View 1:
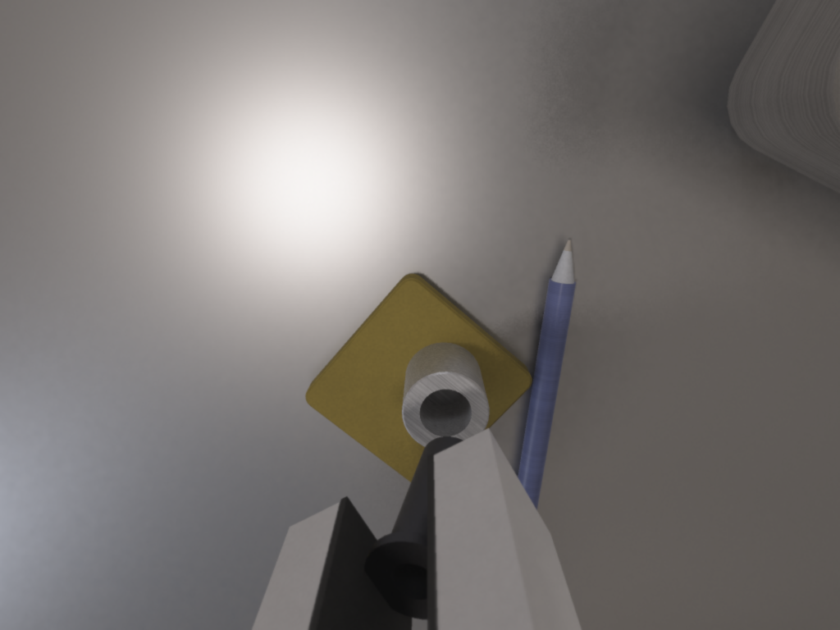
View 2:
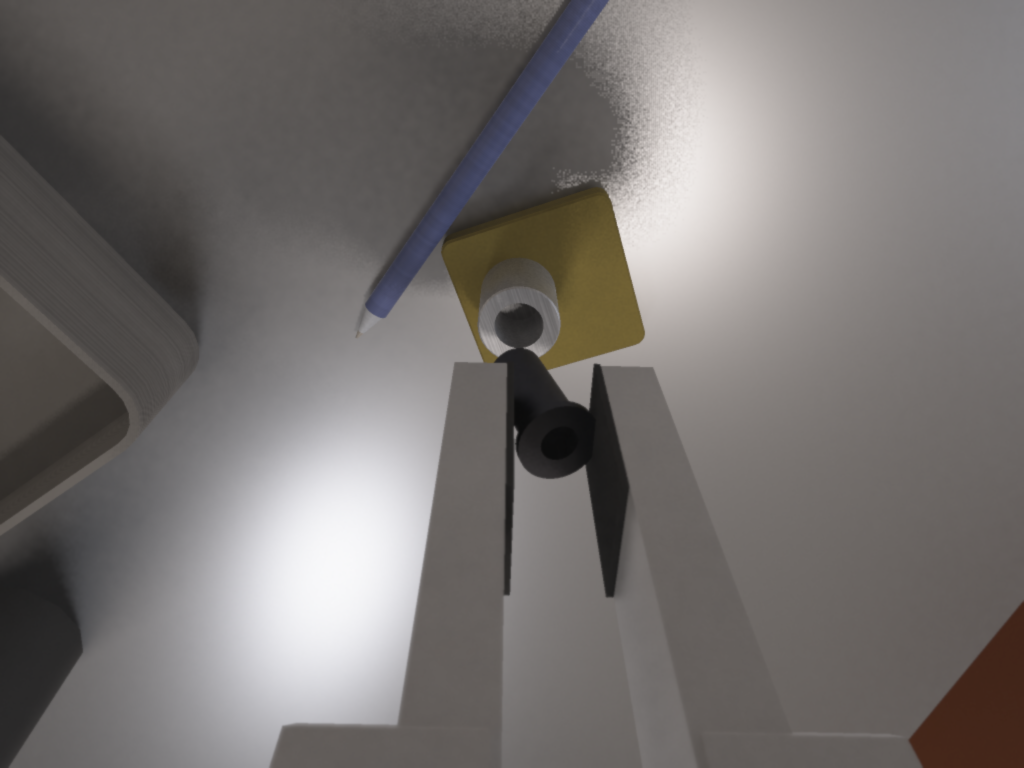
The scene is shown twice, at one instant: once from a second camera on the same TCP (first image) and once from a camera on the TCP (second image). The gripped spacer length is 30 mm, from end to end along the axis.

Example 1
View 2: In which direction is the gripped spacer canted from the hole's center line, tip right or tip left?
left
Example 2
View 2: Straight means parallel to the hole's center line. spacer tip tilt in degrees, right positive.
-16
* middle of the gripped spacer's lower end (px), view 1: x=451, y=461
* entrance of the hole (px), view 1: x=445, y=413
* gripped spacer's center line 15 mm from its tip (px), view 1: x=435, y=514
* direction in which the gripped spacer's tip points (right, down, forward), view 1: [0.25, -0.40, 0.88]
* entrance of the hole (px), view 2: x=519, y=326
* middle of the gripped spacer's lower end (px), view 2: x=516, y=372
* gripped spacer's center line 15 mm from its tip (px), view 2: x=536, y=405
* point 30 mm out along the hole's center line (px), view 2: x=520, y=383
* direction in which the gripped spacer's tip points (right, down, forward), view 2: [-0.27, -0.47, 0.84]
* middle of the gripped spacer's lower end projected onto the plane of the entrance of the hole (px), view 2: x=515, y=327
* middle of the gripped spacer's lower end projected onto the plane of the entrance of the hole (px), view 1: x=447, y=409
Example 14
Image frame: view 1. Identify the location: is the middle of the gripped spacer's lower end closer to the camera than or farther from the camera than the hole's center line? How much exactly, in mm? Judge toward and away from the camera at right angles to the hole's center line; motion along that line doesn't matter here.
0.9 mm closer
